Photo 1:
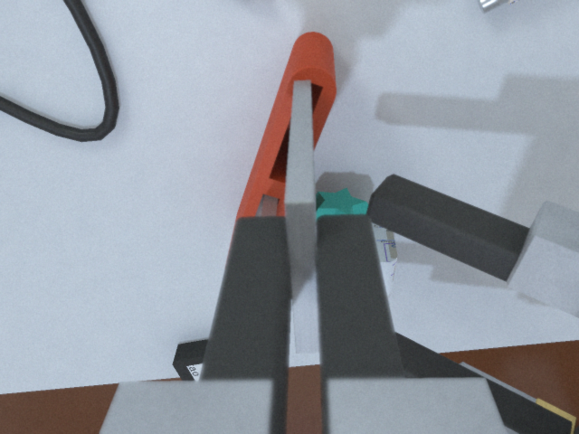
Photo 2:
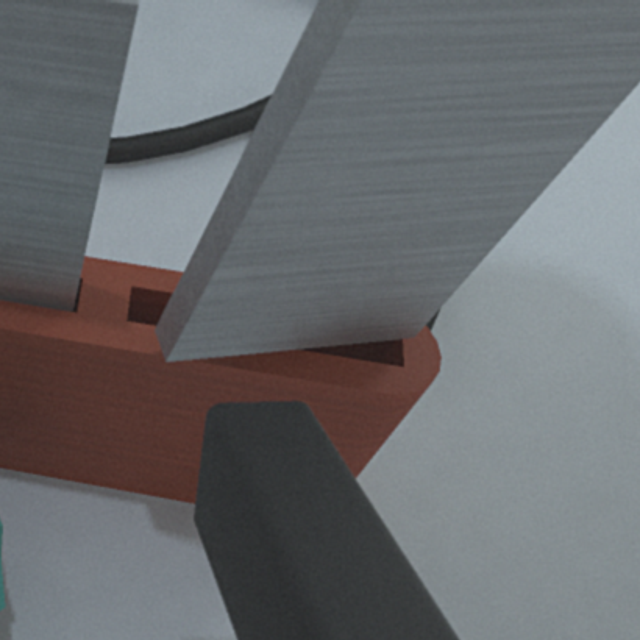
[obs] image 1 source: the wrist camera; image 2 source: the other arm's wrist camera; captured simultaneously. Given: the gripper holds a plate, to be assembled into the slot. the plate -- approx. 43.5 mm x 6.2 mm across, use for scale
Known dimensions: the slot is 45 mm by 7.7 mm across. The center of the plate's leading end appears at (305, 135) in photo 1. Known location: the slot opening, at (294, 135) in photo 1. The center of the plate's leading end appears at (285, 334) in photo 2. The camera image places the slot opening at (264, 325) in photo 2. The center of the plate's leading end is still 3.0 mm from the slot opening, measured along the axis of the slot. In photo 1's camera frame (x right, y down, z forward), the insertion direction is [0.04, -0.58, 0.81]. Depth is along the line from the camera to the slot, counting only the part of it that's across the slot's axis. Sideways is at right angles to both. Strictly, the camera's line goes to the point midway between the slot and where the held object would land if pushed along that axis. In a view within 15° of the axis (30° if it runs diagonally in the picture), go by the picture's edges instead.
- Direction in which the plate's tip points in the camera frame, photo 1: [0.02, -0.50, 0.86]
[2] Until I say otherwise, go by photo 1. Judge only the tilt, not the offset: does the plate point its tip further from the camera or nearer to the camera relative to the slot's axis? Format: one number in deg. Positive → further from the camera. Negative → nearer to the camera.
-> 5
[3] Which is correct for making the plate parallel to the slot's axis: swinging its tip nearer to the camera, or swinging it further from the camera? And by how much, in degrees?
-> Nearer, 5°
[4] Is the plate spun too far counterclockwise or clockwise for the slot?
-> Counterclockwise
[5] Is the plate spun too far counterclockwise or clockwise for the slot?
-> Counterclockwise
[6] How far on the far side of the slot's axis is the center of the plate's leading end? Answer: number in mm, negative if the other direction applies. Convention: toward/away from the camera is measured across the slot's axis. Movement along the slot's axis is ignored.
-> -1.5
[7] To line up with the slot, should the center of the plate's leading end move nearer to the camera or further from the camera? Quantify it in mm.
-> Further, 1.5 mm
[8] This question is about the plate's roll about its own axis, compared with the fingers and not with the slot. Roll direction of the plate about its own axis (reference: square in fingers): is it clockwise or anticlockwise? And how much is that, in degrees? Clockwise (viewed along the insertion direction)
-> Anticlockwise, 1°
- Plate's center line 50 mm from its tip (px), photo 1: (304, 193)
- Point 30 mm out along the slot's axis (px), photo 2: (328, 195)
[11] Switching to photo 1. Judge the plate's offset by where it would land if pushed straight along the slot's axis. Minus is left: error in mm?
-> 4.2 mm
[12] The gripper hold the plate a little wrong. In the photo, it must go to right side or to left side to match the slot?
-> Left side
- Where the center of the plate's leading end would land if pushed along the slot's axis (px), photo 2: (279, 345)
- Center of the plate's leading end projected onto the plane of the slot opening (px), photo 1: (305, 132)
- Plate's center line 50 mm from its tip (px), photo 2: (459, 83)
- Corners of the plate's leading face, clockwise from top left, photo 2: (154, 330), (397, 308), (413, 338), (165, 362)
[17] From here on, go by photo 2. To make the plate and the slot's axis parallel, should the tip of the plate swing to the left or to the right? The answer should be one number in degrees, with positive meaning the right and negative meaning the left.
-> 5
